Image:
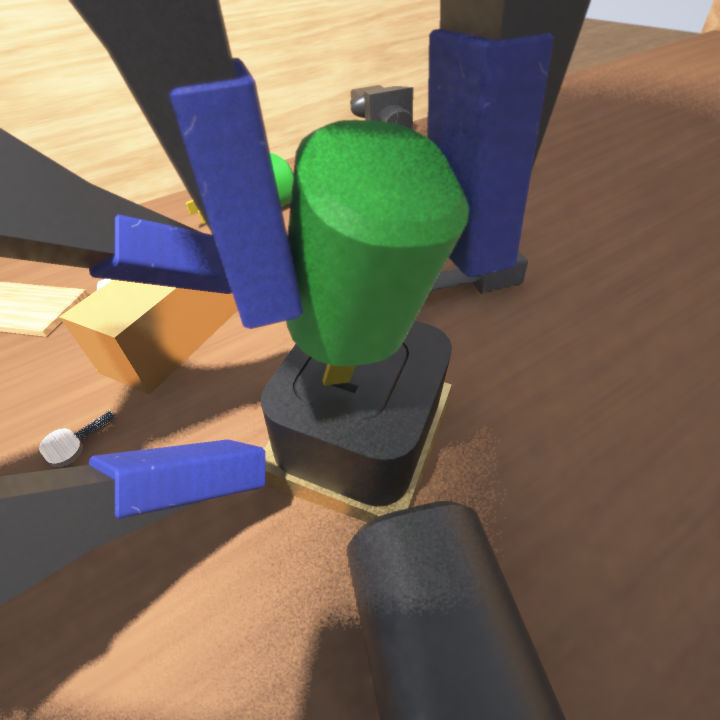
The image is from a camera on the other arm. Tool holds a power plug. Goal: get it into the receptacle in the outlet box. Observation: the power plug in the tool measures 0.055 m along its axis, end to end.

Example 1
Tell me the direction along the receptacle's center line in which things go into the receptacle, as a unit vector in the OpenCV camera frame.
[-0.02, 0.67, 0.74]
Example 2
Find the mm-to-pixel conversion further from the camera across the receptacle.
2.9
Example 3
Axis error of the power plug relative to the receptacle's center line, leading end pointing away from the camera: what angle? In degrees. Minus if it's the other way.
12
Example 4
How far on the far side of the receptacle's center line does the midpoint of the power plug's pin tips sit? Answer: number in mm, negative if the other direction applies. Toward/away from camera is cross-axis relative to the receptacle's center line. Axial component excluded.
-1.5
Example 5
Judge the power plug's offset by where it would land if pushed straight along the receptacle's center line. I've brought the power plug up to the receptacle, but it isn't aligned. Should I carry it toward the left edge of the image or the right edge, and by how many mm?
The right edge, 5.8 mm
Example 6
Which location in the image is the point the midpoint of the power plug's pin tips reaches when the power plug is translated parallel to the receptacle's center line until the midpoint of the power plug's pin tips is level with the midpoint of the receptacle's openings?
(330, 372)
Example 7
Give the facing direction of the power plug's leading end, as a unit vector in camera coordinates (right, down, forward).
[-0.21, 0.50, 0.84]
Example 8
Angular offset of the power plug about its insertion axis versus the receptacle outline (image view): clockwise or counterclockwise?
counterclockwise
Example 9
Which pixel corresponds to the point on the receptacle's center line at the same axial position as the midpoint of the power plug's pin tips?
(353, 354)
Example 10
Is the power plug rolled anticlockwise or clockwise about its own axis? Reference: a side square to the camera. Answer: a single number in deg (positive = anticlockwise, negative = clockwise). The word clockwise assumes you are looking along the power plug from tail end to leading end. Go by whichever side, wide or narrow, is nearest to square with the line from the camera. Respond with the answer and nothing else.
27
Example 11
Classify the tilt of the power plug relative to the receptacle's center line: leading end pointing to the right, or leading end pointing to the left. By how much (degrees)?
11° left
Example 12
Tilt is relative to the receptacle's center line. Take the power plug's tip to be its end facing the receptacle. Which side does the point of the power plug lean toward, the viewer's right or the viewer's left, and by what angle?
The viewer's left, 11°
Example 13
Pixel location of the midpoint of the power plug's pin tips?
(329, 359)
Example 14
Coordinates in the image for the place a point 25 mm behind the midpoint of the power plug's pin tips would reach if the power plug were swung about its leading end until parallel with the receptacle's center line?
(326, 277)
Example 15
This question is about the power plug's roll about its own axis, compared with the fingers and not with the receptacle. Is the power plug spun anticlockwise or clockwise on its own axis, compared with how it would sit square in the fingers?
clockwise
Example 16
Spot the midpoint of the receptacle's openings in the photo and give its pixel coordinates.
(353, 367)
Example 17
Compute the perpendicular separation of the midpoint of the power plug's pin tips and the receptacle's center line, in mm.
6.0
